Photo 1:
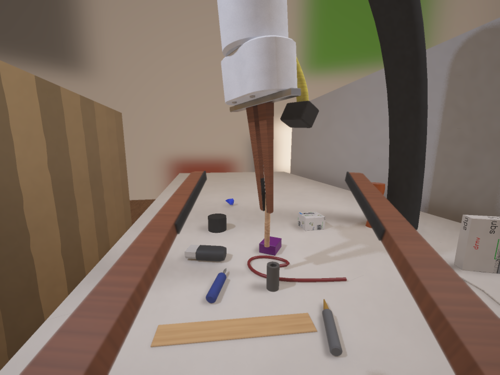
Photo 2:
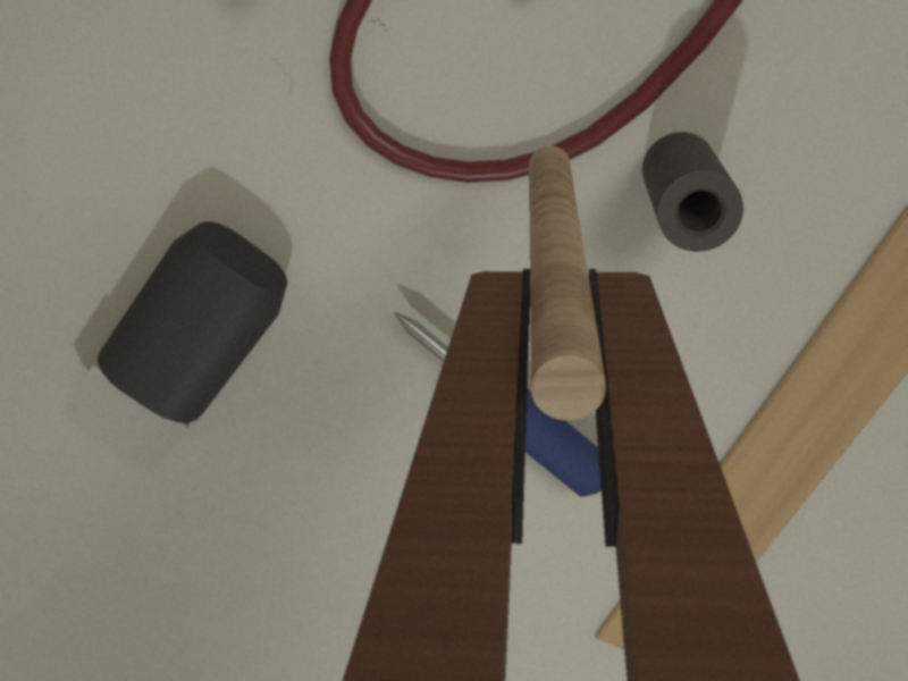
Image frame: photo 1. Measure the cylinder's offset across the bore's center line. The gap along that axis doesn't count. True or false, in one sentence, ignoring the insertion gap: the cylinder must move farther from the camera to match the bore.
False, it must not move farther from the camera.
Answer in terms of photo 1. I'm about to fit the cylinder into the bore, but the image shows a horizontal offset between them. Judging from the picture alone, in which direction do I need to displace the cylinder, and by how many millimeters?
Right, 7.8 mm.
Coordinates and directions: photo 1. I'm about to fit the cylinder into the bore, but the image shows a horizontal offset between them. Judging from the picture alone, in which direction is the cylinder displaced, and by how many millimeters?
Left, 7.8 mm.
